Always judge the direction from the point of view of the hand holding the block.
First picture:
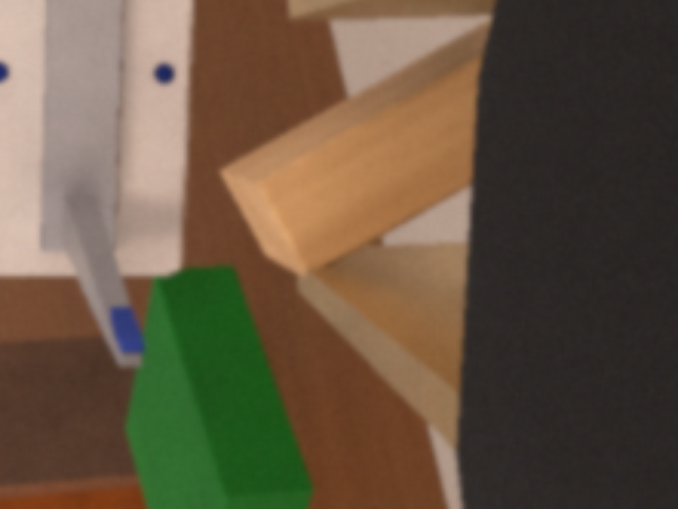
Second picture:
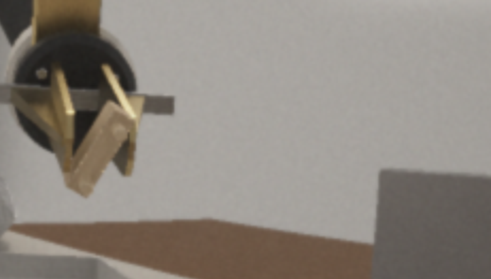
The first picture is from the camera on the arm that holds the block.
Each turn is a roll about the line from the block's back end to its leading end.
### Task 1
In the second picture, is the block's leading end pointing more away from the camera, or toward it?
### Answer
Toward

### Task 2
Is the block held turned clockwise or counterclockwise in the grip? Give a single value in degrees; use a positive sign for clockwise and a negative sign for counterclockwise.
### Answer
-27

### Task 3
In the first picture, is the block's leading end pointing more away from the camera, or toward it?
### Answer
Away
